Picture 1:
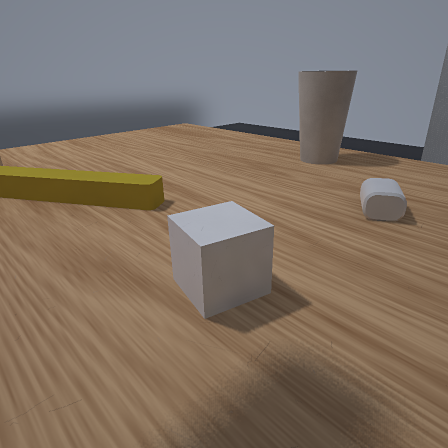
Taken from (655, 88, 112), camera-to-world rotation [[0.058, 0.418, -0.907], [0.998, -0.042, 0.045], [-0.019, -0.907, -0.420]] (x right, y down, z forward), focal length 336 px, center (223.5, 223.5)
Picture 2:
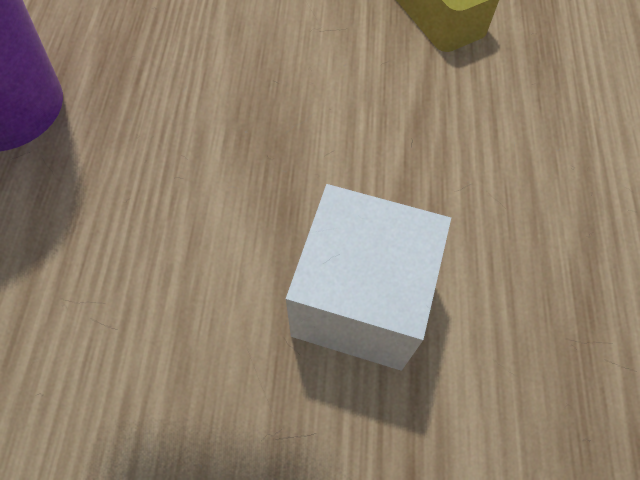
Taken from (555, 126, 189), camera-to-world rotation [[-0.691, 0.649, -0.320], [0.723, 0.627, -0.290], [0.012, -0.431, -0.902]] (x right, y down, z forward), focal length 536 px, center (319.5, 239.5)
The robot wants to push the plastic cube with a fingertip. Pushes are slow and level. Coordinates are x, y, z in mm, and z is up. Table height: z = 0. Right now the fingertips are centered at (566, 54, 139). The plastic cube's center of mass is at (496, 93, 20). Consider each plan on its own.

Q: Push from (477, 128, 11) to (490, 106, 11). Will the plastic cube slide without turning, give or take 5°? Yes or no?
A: Yes

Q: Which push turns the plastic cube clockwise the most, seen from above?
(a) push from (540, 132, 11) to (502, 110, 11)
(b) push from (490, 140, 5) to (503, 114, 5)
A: (b)

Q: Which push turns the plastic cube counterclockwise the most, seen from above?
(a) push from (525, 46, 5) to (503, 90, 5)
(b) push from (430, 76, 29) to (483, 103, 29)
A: (a)
